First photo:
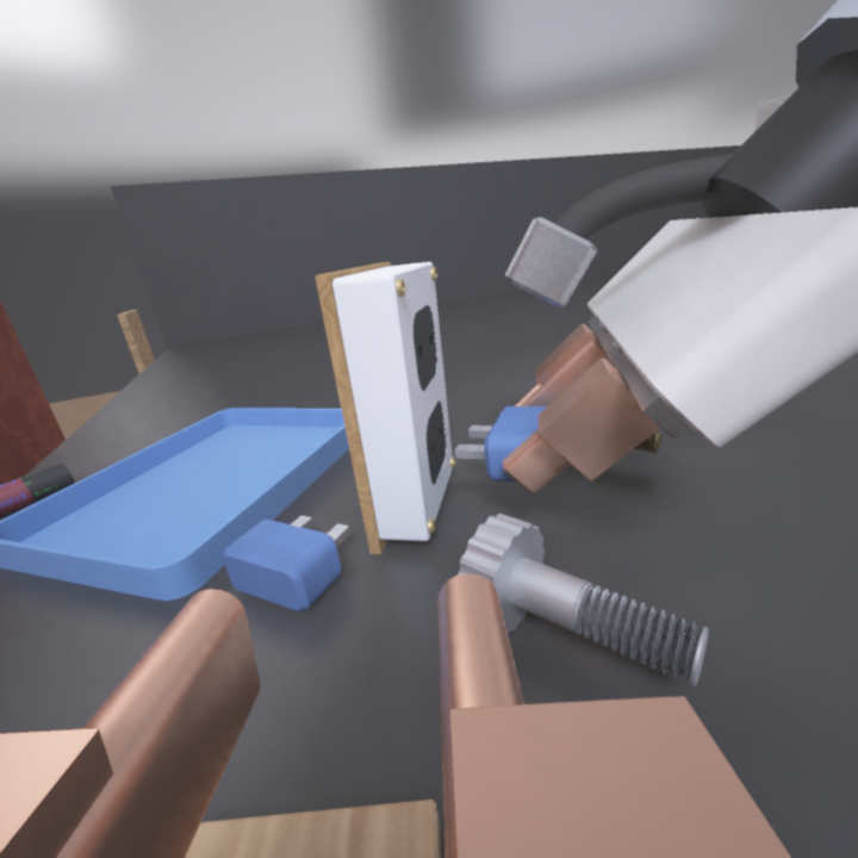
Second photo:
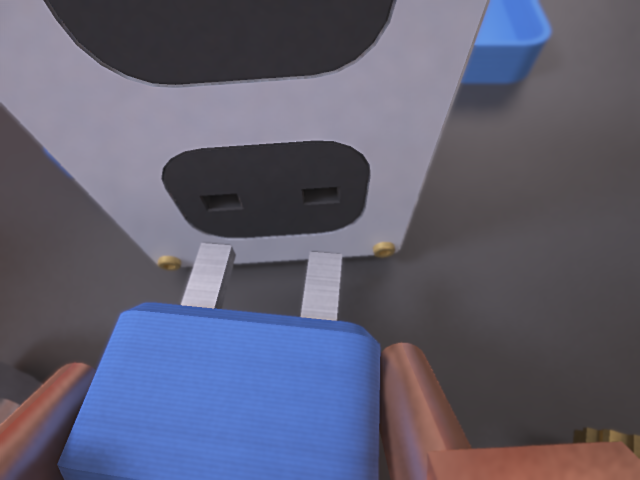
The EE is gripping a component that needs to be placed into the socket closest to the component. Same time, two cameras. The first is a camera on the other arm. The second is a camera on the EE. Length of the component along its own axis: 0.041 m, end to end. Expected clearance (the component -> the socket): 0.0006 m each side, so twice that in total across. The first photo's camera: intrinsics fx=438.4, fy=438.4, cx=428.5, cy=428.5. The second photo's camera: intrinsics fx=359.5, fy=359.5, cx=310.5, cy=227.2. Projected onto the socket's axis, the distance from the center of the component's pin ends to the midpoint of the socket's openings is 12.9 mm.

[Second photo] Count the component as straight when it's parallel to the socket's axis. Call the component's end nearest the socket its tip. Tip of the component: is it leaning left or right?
Right.
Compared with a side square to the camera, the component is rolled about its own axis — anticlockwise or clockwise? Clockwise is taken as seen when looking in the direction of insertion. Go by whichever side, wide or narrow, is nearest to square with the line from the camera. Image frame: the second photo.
anticlockwise
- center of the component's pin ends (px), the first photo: (463, 441)
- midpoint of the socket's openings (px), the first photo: (437, 441)
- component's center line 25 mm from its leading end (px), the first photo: (514, 442)
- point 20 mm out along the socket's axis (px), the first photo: (477, 441)
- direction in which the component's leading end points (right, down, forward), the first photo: [-0.92, -0.01, 0.39]
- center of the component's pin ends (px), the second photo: (272, 251)
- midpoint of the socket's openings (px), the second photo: (271, 199)
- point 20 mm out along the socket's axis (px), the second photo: (270, 284)
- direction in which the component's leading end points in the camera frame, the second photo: [0.12, -0.83, 0.54]
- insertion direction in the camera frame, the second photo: [-0.05, -0.86, 0.52]
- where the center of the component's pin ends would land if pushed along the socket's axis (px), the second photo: (272, 199)
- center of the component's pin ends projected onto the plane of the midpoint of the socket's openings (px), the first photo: (437, 441)
